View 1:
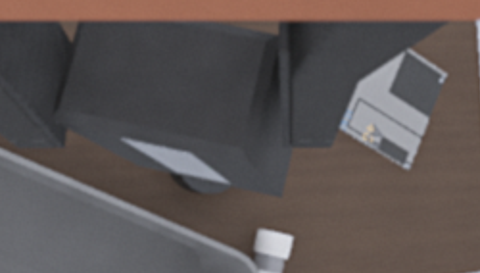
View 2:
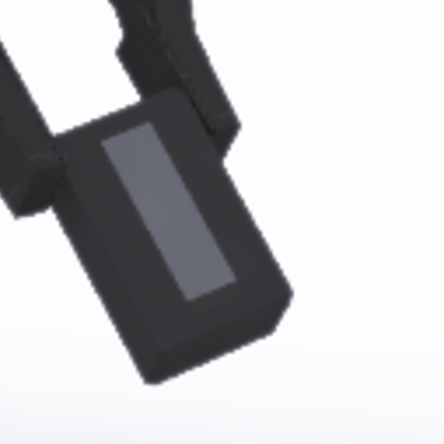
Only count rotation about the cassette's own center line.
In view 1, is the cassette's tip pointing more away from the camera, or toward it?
away
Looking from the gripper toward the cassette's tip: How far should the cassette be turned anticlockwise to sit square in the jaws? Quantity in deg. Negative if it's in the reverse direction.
12.9
